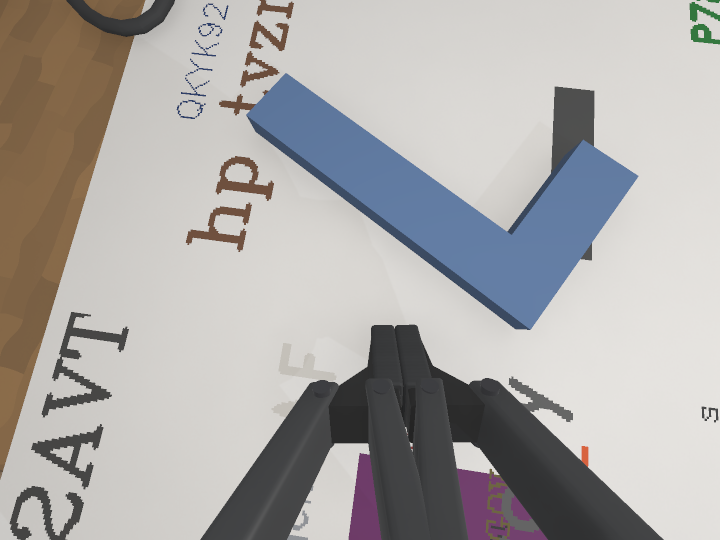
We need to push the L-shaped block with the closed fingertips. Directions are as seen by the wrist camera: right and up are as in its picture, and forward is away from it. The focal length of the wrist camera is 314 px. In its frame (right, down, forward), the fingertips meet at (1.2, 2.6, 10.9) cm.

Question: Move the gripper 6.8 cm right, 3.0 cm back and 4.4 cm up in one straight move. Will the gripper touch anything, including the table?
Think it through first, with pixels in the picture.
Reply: Path of the gripper's tip: (393, 344) to (676, 197)
Height above the table: 0.5 cm to 4.1 cm
Nothing is in the way.
Answer: No.

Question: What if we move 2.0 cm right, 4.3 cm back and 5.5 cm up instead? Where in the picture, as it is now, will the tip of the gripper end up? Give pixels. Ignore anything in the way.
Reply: (512, 132)

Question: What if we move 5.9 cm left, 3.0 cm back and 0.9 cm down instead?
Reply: (174, 407)

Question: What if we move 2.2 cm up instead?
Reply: (393, 280)
